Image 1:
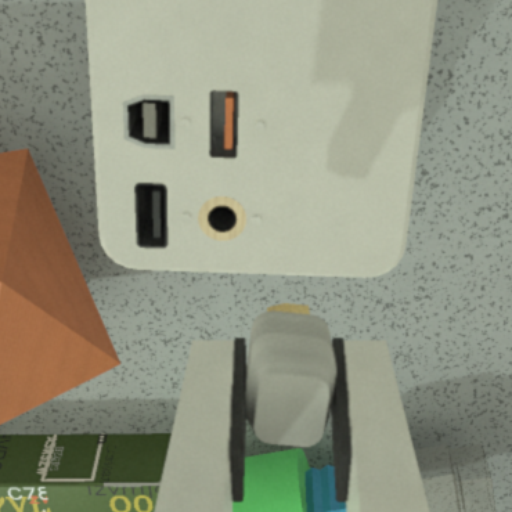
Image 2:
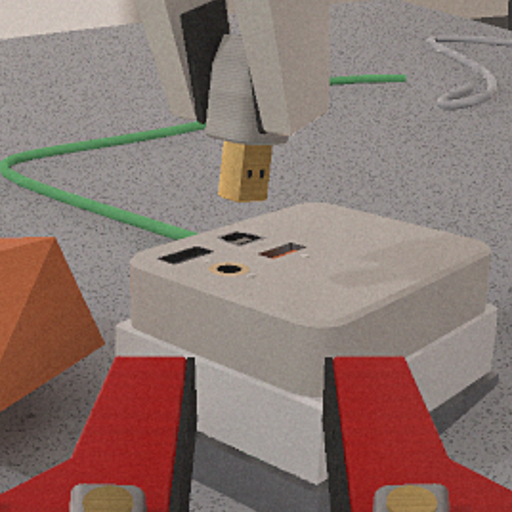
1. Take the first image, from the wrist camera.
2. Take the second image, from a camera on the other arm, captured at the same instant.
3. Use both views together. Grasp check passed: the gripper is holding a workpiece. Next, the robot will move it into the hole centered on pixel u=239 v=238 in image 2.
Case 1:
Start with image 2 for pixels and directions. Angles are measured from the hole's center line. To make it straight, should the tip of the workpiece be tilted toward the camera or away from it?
The tip should be tilted 5° away from the camera.
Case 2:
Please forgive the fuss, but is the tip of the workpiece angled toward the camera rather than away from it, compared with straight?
Yes
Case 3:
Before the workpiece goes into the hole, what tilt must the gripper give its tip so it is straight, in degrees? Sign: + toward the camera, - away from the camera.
-5°
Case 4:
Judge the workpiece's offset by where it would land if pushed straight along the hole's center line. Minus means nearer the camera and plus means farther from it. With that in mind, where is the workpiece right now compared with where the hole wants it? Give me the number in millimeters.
-40 mm
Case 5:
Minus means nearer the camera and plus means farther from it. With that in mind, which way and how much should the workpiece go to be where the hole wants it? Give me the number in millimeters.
+40 mm
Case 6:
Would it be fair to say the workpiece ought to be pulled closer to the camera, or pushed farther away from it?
pushed
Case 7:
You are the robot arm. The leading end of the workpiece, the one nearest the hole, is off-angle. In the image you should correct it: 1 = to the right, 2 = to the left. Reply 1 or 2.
1
